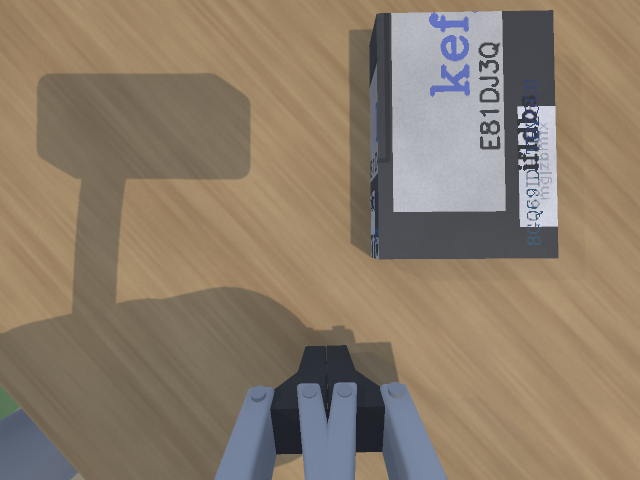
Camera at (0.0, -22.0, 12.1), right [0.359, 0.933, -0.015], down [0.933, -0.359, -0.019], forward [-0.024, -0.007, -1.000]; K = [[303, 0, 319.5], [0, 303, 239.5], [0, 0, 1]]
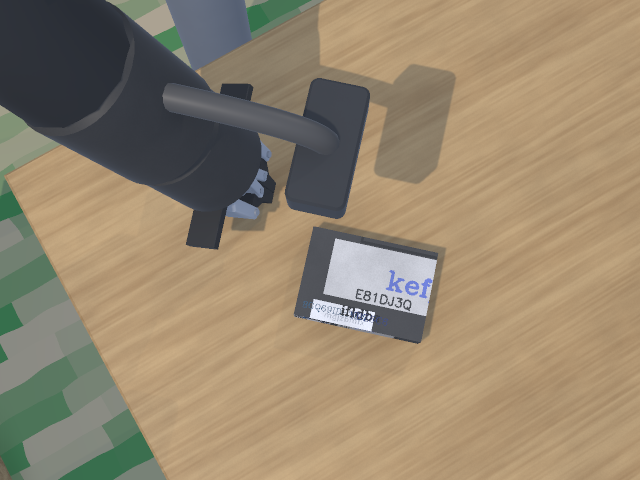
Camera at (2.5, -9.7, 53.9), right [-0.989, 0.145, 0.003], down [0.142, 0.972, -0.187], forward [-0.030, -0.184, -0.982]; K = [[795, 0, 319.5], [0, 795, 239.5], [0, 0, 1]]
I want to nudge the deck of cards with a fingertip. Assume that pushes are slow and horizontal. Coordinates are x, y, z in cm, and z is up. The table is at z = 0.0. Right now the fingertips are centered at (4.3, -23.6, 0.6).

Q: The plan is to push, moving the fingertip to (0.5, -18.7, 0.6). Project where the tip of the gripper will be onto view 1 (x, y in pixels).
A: (410, 226)

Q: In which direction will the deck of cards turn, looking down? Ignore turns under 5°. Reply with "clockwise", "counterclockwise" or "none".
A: none
